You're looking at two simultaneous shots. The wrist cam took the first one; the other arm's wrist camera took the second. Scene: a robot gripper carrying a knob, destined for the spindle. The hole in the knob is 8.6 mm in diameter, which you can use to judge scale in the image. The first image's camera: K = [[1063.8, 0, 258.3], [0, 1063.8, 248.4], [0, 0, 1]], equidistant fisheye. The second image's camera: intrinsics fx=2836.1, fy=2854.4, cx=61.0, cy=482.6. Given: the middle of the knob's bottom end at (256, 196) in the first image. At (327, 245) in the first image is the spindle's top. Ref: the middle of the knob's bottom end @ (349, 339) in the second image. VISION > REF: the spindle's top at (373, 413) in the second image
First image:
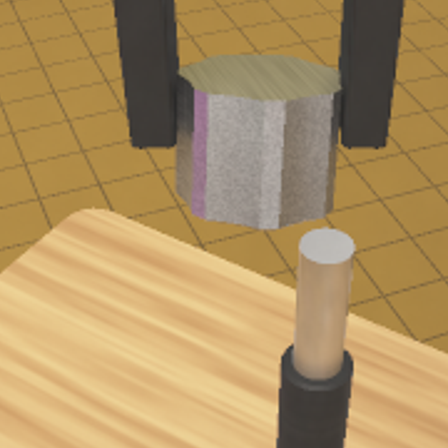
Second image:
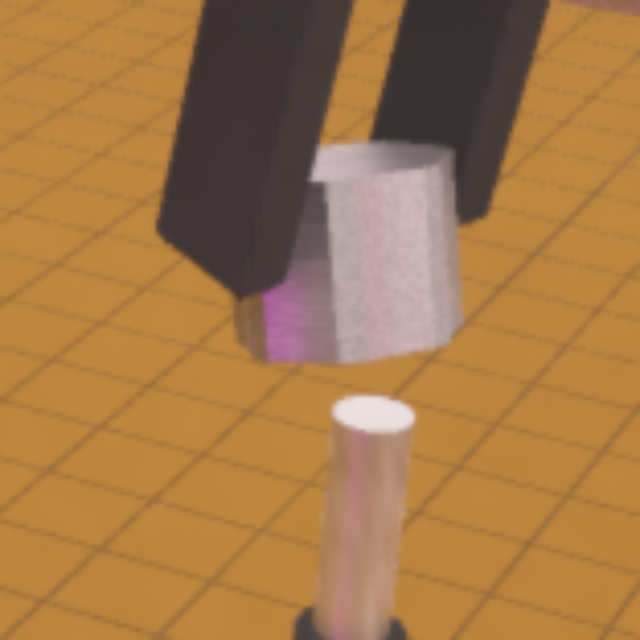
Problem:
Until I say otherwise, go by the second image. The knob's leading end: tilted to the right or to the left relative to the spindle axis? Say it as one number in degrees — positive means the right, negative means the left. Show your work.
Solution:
Leading end at (349, 339)
10 mm back along its center line: (342, 237)
If it were straight, that would be at (359, 243)
The difference has a component of 18.0 px to the left
At about 10.46 px/mm, that's 18.0 / 10.46 = 1.7 mm
Its back end leans asin(1.7 / 10) = 10° that way, so its leading end points to the right
Final answer: 10

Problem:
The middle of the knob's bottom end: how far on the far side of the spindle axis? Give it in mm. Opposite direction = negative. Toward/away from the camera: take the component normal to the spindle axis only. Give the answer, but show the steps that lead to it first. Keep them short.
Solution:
The second image: leading end at (349, 339), spindle at (373, 413)
The first image: leading end at (256, 196), spindle at (327, 245)
Let g be the gap along the axis, d the offset away from the second image's camera, and s the offset to the right in the second image
s ≈ -3.2 mm
In the second image it looks 6.9 mm out along the axis: 0.9 g + 0.43 d = 6.9
In the first image it looks -10.2 mm across the axis (right is positive): 0.67 d + 0.74 s = -10.2
Solving: g = 13.3 mm, d = -11.7 mm
Final answer: -11.7

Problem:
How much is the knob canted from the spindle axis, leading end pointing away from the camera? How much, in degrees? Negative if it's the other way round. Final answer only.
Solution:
-11

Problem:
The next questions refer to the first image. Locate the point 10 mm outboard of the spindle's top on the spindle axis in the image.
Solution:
(331, 192)

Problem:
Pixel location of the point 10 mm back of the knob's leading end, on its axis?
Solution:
(259, 128)

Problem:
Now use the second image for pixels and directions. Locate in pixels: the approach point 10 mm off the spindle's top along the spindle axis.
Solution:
(383, 324)

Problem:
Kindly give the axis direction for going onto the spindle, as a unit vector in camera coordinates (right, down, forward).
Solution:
[-0.05, 0.89, 0.46]

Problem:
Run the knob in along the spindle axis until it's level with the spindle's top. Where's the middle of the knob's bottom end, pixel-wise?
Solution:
(337, 461)

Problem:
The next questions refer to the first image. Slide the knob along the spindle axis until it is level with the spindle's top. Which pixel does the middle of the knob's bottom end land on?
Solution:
(254, 269)
